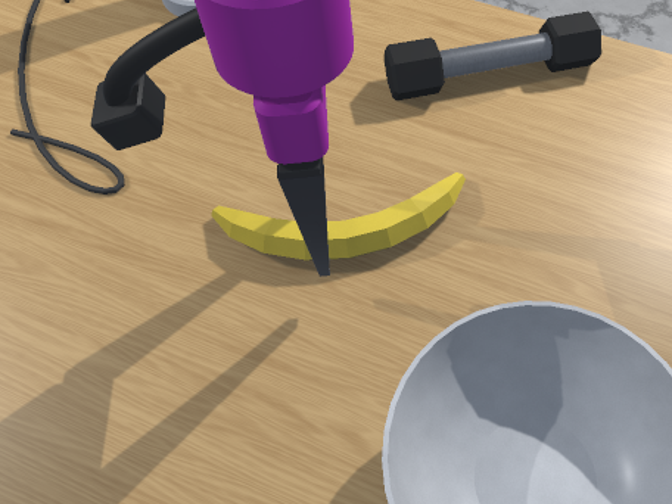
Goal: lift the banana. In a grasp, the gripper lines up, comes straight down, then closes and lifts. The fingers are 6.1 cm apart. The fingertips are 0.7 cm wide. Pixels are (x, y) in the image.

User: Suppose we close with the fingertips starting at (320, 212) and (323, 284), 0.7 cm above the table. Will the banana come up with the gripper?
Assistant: Yes.
